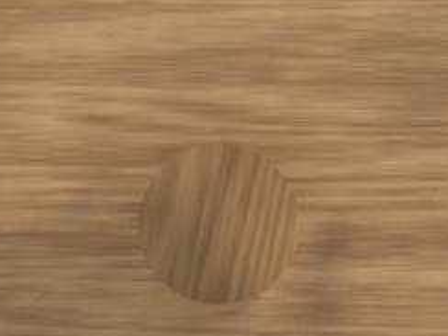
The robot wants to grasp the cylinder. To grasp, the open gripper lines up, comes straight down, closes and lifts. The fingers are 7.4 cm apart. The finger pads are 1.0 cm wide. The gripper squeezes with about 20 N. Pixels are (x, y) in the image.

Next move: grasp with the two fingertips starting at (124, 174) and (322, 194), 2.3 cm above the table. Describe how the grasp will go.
The fingers miss it, and close on air.
